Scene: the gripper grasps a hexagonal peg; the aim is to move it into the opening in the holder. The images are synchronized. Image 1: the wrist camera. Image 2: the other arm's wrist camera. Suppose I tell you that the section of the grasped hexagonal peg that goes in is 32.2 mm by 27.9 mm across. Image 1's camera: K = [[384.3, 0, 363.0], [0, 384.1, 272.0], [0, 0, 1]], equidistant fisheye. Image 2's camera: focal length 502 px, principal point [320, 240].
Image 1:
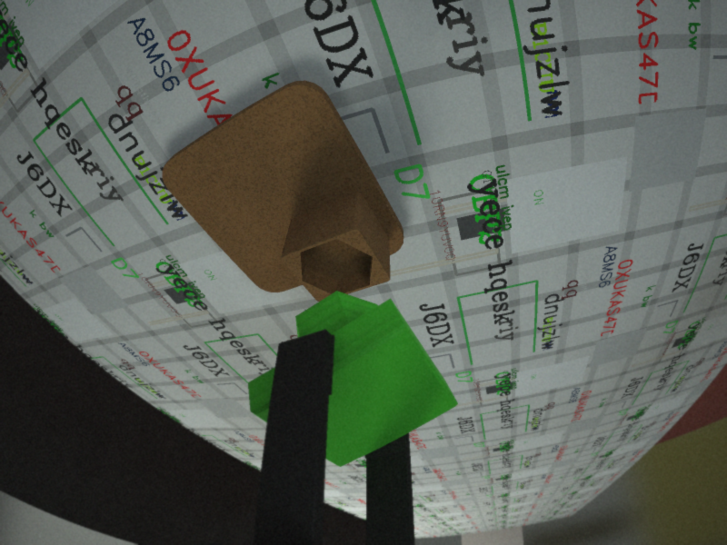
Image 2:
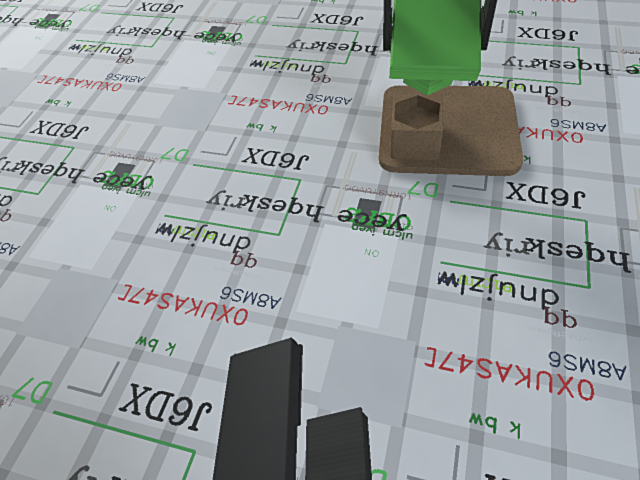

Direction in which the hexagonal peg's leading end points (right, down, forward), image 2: [0.08, 0.27, 0.96]
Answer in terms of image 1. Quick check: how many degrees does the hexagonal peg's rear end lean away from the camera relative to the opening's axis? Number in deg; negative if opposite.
-13
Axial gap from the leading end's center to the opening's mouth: 33.1 mm
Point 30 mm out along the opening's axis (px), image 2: [421, 71]
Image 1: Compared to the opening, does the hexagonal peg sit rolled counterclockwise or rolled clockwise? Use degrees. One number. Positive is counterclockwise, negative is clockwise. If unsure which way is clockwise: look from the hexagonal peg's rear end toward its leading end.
0
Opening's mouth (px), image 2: [417, 111]
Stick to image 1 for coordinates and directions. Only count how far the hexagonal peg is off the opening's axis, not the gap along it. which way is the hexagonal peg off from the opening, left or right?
right
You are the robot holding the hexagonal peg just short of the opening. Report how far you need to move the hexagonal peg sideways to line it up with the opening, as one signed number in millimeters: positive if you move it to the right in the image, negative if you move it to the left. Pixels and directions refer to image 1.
-2.4 mm
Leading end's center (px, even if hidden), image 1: [336, 326]
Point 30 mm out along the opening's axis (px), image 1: [329, 327]
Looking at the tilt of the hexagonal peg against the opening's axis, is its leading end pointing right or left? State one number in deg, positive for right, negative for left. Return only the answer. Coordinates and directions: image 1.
-16
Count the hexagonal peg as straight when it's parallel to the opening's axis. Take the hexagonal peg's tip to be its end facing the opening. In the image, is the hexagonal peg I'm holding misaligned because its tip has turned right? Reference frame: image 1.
No
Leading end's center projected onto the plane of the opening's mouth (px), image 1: [342, 260]
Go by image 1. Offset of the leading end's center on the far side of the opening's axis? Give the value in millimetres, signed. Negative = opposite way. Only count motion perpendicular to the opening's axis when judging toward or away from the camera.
-5.7
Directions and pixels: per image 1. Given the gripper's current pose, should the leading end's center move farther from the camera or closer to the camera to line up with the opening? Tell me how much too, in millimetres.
Farther, 5.7 mm
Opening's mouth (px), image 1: [336, 269]
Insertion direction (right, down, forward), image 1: [0.03, -0.71, 0.70]
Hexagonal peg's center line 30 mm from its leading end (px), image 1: [359, 392]
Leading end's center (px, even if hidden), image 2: [427, 72]
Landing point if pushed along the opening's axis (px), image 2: [422, 117]
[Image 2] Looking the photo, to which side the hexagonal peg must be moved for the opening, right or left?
Left
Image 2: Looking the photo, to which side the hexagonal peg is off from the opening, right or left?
Right
